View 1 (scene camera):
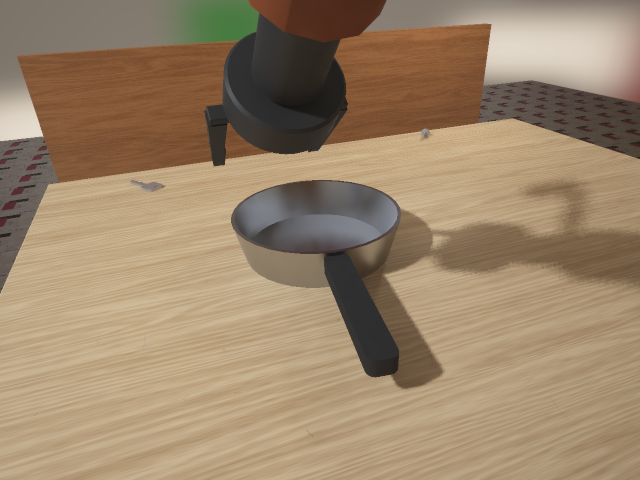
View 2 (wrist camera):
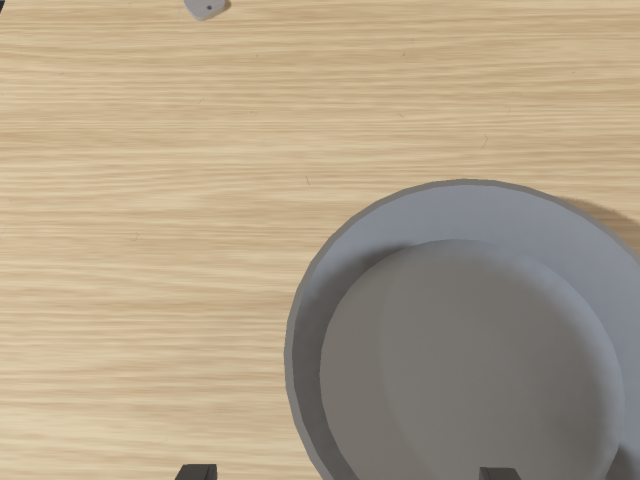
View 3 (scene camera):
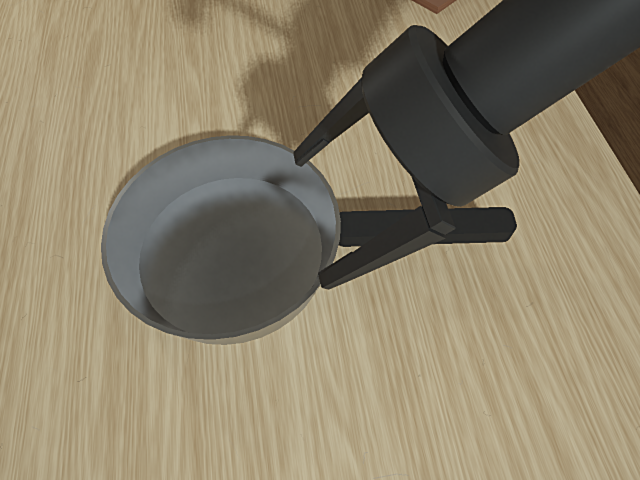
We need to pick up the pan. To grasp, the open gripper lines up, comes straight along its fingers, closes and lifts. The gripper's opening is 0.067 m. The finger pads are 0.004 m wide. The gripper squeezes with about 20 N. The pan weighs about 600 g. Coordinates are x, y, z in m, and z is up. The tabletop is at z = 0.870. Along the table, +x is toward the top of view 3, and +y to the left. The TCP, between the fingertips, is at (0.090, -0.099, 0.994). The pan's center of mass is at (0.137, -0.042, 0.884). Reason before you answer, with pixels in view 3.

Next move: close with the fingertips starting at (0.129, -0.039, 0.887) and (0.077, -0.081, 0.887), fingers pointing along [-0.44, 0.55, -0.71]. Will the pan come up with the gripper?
Open fingertips: (234, 251) and (287, 317)
Their height above the table: 0.017 m
Way in: a finger hits the pan at (319, 280).
Answer: No
